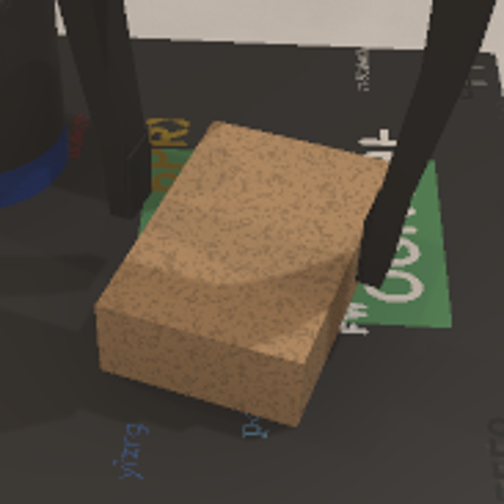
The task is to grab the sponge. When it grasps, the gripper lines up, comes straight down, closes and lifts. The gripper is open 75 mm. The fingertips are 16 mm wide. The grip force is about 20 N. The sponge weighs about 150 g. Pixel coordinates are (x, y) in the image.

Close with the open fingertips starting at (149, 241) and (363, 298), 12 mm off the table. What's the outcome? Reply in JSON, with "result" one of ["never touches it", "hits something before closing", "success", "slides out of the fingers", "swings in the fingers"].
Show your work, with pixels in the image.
Way in: clear.
The fingers overlap it by 17 mm from their tips.
Width at the pads: 65 mm
Once gripped, the pads press on it head-on.
Weight: about 150 g
Center of mass: (252, 262), 0 mm horizontally from the middle of where it's gripped
The pads can hold that.
Answer: {"result": "success"}
